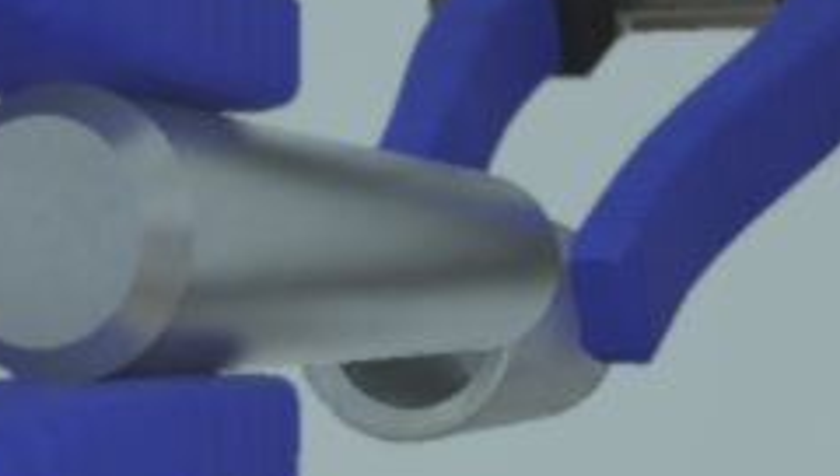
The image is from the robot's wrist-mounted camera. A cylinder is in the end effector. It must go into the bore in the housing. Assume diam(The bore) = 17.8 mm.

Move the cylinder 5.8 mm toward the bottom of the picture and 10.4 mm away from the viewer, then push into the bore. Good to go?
Yes. It's already straight, so go ahead.
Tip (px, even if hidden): [479, 262]
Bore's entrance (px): [401, 321]
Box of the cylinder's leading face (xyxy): [416, 195, 543, 328]
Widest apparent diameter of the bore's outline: 179 px
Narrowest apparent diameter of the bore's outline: 166 px
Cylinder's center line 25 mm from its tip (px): [388, 256]
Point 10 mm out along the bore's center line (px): [363, 321]
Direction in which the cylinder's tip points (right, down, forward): [0.38, 0.00, 0.93]
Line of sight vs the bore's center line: 21.1 degrees
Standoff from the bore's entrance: 7.1 mm
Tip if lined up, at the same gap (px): [375, 321]
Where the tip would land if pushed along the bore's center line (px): [502, 263]
